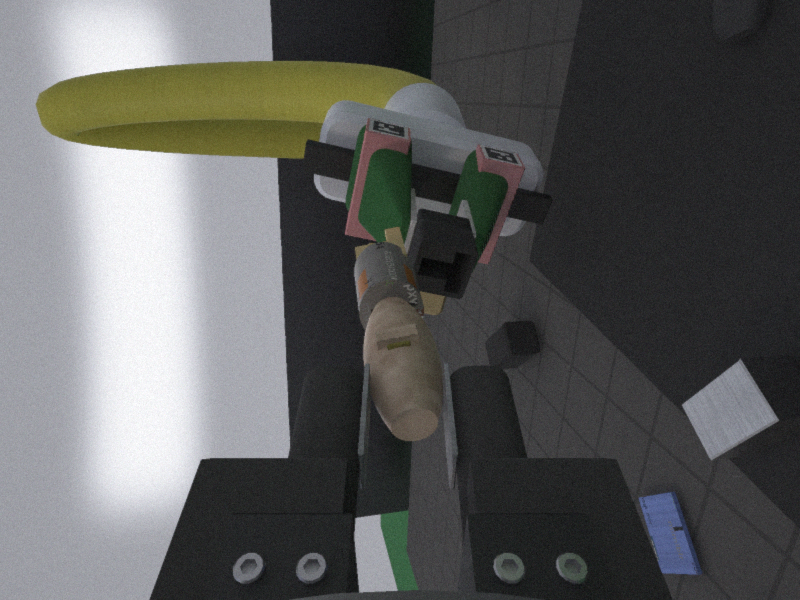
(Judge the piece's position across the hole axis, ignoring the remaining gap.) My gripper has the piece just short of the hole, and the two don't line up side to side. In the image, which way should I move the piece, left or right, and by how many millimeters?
Right, 19 mm
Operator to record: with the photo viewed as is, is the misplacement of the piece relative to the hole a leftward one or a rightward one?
Leftward
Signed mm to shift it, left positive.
-19 mm
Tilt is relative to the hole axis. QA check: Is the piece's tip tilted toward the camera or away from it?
The tip is tilted 2.7° toward the camera.
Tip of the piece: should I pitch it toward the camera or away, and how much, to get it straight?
Away, 2.7°
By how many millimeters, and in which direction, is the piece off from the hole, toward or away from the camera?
10 mm toward the camera
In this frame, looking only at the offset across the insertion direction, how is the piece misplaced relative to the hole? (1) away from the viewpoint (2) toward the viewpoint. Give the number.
2
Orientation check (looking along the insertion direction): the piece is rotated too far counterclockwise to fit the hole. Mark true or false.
True
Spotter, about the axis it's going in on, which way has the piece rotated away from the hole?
Counterclockwise
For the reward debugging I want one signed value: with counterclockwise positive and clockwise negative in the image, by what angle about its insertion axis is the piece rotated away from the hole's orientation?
21.6°
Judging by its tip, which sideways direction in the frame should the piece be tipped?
Right
